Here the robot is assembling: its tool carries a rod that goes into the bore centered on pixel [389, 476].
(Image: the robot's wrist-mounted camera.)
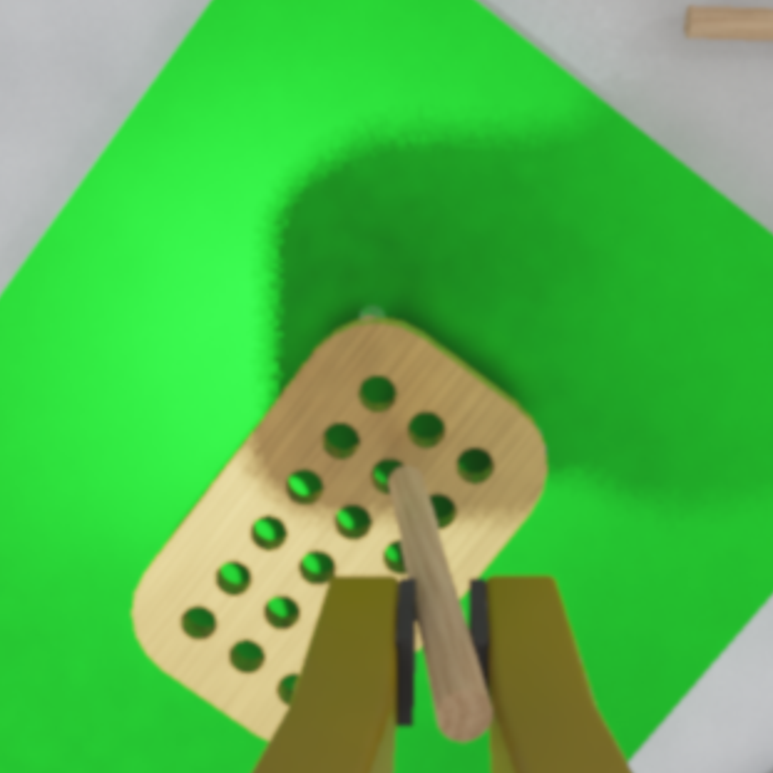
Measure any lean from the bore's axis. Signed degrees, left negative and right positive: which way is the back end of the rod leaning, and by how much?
+7°
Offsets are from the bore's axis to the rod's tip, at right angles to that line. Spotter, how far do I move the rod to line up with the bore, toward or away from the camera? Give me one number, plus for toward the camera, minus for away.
-2.6 mm
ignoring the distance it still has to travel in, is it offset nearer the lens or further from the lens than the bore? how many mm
nearer the lens, 2.6 mm
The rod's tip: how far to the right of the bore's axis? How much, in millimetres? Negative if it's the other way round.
3.0
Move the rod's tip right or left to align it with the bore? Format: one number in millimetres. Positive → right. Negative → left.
-3.0
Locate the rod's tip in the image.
[406, 482]
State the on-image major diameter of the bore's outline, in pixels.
39
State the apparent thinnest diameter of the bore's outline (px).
37
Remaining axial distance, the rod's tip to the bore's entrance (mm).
8.8 mm
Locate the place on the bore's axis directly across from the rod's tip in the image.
[387, 494]
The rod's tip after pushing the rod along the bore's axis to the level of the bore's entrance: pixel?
[408, 464]
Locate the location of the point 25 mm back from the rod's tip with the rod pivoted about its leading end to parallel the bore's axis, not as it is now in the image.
[400, 542]
